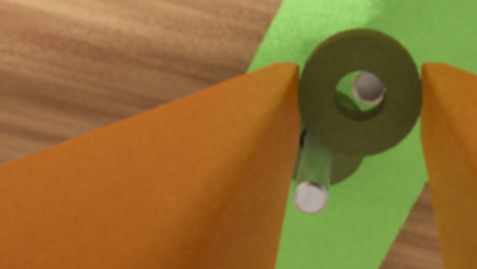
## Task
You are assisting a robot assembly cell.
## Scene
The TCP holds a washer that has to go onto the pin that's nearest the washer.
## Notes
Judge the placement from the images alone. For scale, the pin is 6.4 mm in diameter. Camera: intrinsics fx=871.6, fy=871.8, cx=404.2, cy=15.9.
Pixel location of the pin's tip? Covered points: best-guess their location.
[369, 87]

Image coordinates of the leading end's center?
[360, 87]

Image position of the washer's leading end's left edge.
[300, 87]

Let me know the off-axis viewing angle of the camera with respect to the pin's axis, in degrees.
14°

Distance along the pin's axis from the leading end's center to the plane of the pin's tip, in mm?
Hard to tell when looking along the axis: roughly 0 to 7 mm. A side view would help.

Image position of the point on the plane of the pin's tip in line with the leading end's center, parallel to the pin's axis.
[360, 85]

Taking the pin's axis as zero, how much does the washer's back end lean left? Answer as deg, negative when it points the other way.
0

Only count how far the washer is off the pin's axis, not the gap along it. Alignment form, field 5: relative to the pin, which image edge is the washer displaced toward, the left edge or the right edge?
Left edge

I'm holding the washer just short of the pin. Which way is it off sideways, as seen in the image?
Left.
